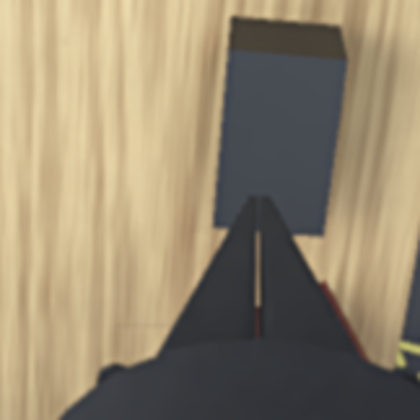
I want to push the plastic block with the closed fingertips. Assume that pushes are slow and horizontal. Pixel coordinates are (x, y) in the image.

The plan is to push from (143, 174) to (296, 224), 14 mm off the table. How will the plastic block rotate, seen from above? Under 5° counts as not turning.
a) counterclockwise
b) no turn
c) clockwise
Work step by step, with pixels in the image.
In the image, it goes mostly right.
The center of mass is at (276, 125).
The push's line passes below the center of mass.
Pushing right, below the center of mass, turns it counterclockwise.
Answer: a
